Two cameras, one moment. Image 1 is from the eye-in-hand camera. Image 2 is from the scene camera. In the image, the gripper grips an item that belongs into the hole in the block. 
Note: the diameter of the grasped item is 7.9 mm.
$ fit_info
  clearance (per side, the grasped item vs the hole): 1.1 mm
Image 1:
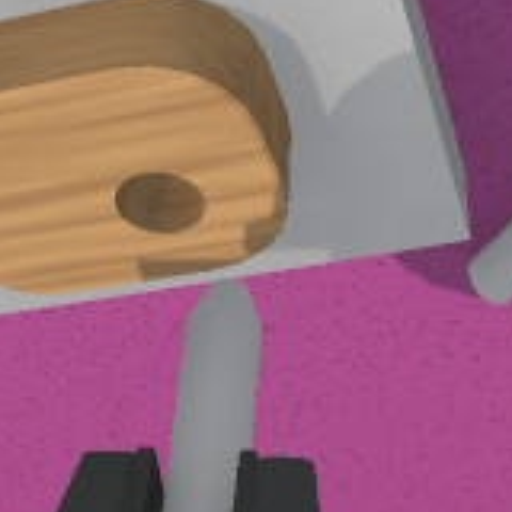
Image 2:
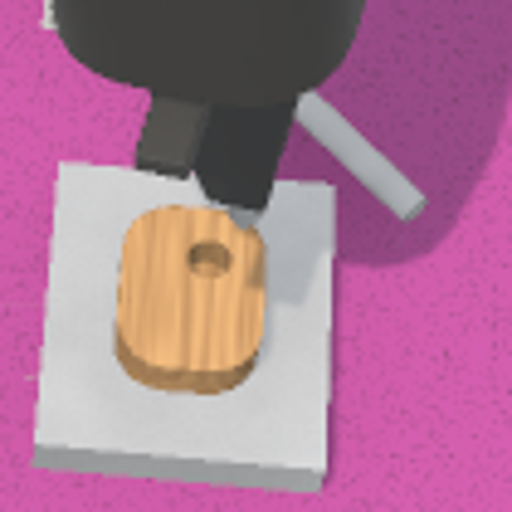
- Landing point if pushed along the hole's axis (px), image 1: [232, 232]
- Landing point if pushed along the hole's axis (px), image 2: [239, 238]
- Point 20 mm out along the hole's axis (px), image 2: [217, 215]
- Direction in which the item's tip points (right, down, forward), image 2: [0.04, 0.43, 0.90]
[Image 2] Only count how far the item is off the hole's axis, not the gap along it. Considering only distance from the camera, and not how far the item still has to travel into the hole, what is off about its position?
It is too far from the camera
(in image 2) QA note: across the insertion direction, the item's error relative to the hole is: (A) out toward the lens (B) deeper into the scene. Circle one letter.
B
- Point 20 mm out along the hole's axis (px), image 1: [144, 355]
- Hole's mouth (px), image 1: [160, 203]
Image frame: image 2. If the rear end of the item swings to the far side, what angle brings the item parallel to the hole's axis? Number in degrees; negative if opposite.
3
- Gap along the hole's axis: 8.2 mm
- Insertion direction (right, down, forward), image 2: [0.03, 0.47, 0.88]
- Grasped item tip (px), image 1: [228, 291]
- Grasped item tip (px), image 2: [243, 220]
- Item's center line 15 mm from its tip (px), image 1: [215, 409]
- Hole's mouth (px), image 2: [209, 259]
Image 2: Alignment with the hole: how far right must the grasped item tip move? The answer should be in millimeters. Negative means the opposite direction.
-5.7
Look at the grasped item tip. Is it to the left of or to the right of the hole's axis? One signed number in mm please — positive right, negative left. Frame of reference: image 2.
5.7
